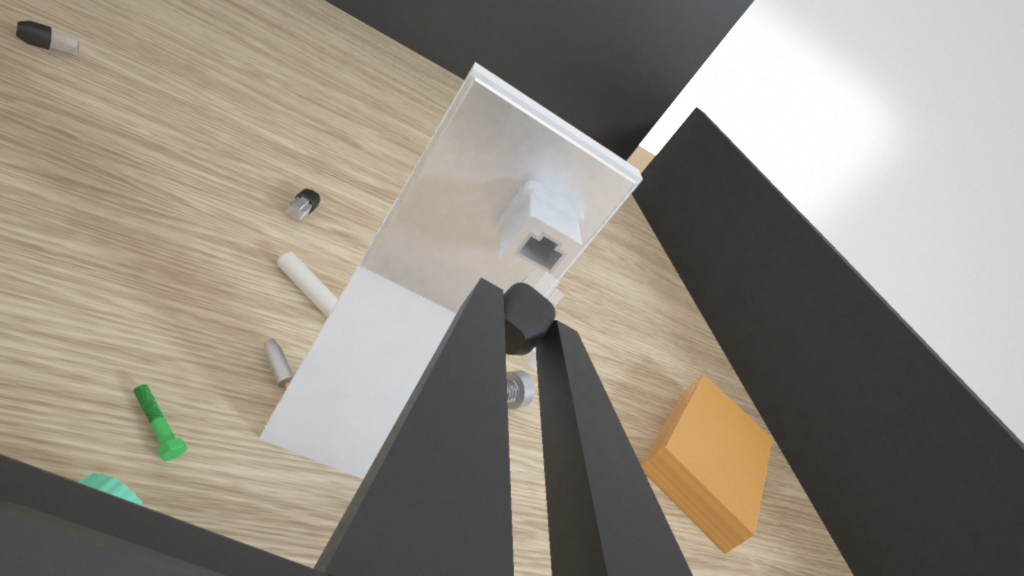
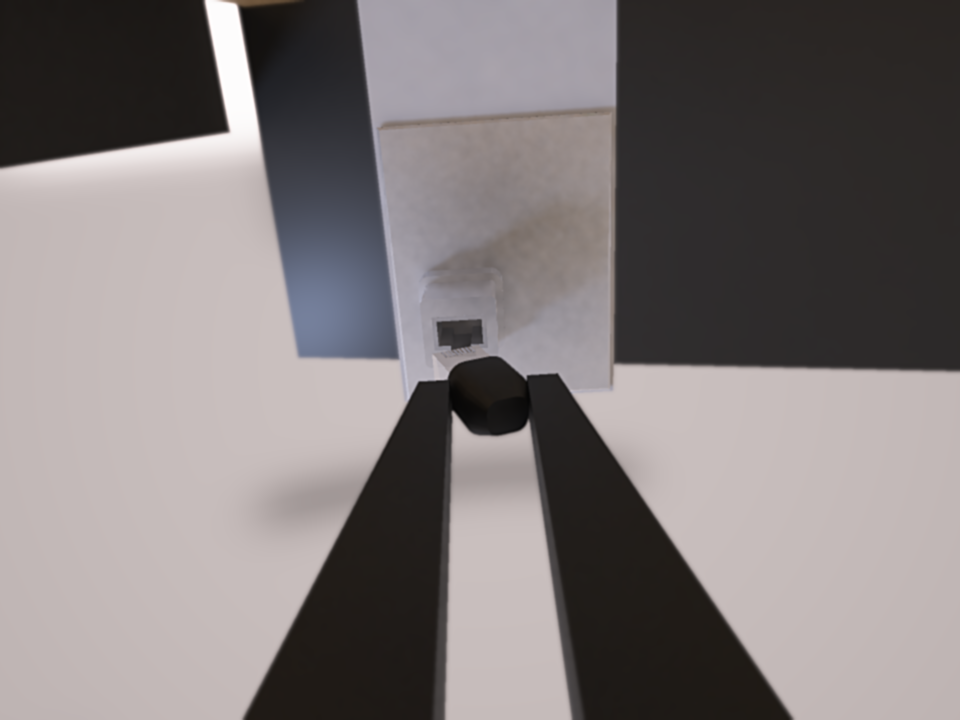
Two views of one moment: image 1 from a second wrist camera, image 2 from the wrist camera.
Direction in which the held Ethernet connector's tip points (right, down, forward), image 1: [0.32, -0.35, 0.88]
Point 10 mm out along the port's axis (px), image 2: [458, 346]
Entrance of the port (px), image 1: [540, 253]
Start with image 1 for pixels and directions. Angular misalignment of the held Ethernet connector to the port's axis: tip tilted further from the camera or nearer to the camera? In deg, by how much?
Further, 14°
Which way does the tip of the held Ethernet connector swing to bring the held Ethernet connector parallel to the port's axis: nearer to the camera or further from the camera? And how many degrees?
Nearer, 14°
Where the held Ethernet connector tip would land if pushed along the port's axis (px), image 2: [459, 332]
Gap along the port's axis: 20.4 mm
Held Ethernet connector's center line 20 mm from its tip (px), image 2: [486, 393]
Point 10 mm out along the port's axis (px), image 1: [541, 270]
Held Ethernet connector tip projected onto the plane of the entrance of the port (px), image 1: [540, 253]
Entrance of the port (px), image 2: [459, 332]
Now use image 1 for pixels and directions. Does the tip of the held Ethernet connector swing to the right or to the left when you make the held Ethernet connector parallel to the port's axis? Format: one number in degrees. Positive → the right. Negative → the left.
-17
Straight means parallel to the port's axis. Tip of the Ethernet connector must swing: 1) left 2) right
1
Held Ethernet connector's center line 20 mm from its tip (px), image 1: [521, 317]
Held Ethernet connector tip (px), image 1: [542, 289]
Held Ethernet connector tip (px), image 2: [456, 361]
